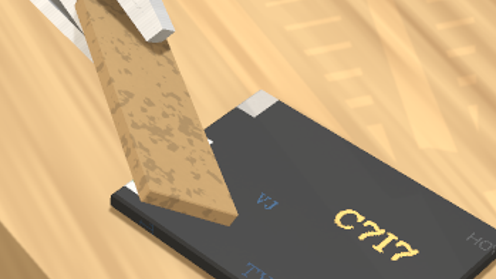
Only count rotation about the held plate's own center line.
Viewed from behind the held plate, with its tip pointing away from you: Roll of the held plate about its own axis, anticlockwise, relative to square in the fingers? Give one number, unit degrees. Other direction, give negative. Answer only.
-20
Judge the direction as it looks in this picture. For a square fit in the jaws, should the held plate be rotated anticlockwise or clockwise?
clockwise
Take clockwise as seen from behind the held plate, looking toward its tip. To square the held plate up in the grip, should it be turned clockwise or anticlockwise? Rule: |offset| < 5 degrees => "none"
anticlockwise
